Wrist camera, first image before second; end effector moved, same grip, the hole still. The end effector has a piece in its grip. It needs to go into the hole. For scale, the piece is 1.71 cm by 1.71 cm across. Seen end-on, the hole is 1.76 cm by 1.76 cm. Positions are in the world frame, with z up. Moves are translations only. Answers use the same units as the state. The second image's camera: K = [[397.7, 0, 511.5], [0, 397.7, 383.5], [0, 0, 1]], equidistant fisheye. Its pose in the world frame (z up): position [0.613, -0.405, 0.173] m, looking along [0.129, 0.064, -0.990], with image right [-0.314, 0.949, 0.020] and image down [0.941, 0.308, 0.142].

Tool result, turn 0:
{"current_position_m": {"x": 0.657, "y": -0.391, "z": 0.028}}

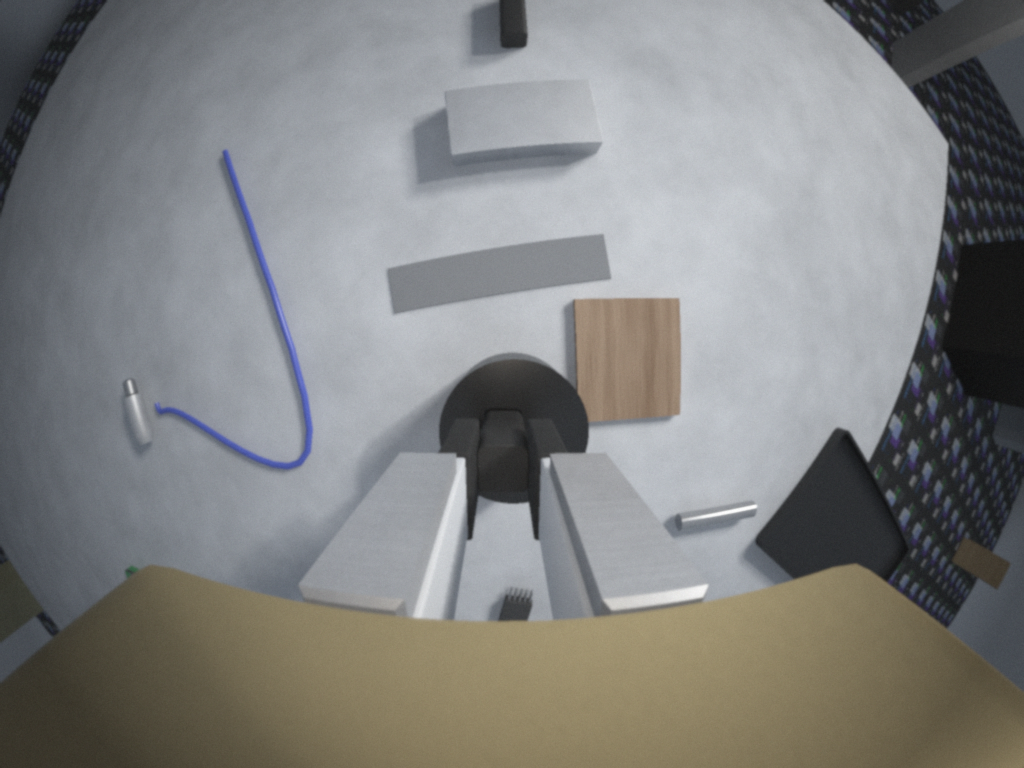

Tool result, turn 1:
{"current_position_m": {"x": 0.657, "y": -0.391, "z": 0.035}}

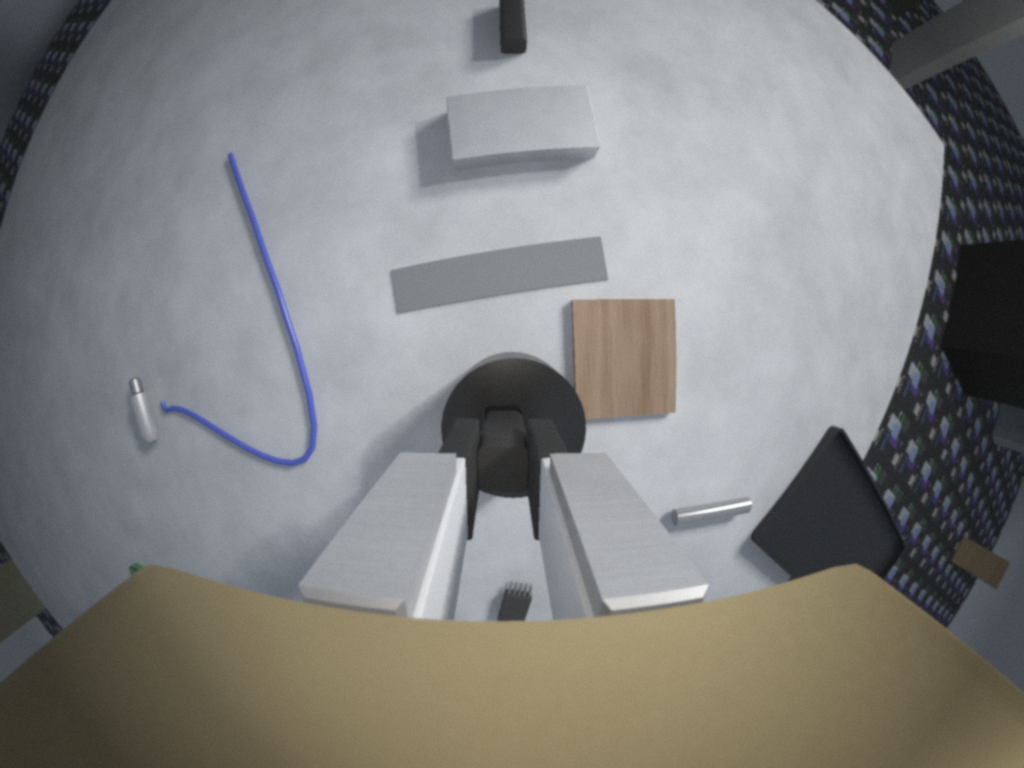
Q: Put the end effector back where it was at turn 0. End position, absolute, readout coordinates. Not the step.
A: {"x": 0.657, "y": -0.391, "z": 0.028}
